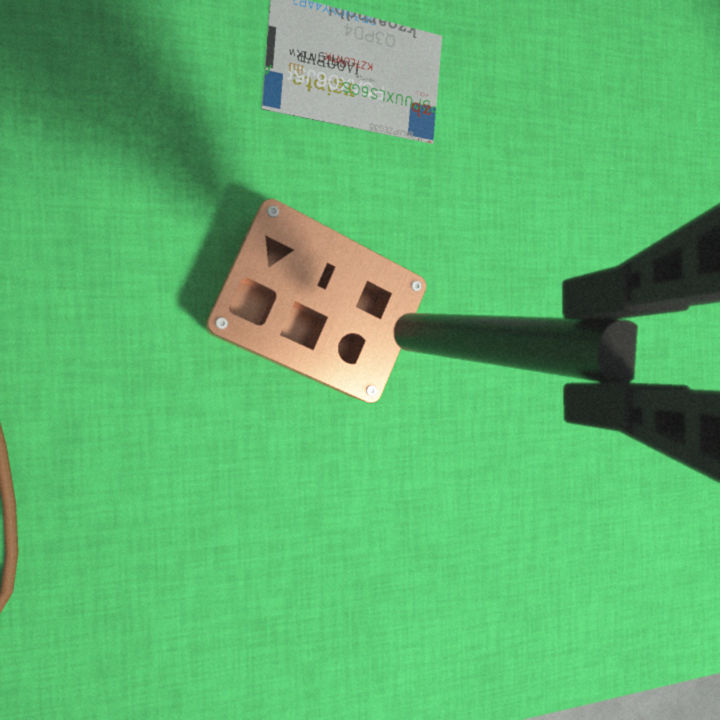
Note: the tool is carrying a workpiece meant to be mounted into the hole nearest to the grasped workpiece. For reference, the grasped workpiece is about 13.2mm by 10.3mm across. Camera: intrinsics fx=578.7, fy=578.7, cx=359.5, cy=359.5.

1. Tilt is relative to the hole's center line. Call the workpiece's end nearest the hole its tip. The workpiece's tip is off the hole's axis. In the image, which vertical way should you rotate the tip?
Down

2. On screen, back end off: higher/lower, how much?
Lower, 4°

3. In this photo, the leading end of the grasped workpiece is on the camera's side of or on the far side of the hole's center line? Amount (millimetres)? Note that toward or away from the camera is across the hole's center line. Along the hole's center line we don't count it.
3.1 mm to the far side

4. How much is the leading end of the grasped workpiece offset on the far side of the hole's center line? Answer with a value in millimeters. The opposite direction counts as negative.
3.1

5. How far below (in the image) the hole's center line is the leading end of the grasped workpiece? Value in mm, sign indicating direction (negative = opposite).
-6.3

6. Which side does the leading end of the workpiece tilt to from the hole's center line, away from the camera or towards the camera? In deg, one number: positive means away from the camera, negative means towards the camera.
-7

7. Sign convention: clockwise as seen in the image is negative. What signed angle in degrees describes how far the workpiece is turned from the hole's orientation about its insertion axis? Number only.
24

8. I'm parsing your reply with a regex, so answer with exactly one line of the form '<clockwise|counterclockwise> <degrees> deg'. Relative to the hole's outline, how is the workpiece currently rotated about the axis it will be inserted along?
counterclockwise 24 deg
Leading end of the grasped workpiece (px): (410, 332)
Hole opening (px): (352, 348)
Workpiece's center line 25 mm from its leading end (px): (450, 335)
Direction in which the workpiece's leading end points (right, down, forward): [-0.40, -0.09, 0.91]
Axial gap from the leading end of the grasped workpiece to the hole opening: 59.3 mm
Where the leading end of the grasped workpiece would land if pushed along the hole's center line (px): (359, 334)
